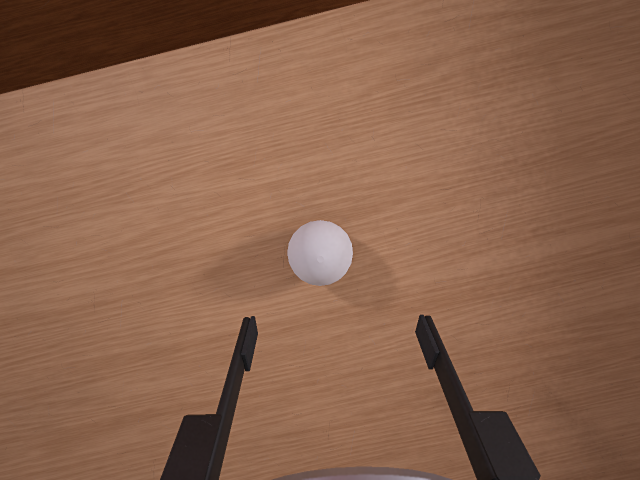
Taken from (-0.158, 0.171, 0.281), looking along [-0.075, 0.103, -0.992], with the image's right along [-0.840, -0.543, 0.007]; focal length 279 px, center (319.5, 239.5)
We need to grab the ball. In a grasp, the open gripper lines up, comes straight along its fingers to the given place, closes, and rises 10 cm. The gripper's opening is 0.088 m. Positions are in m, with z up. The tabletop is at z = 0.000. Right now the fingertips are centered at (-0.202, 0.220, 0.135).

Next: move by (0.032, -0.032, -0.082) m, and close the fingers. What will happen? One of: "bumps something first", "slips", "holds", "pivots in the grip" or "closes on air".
slips

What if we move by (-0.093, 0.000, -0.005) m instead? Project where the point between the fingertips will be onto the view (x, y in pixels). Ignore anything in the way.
(467, 401)

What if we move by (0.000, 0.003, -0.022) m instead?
(332, 312)

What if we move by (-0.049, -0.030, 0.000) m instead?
(441, 326)

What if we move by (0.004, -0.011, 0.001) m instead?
(341, 305)
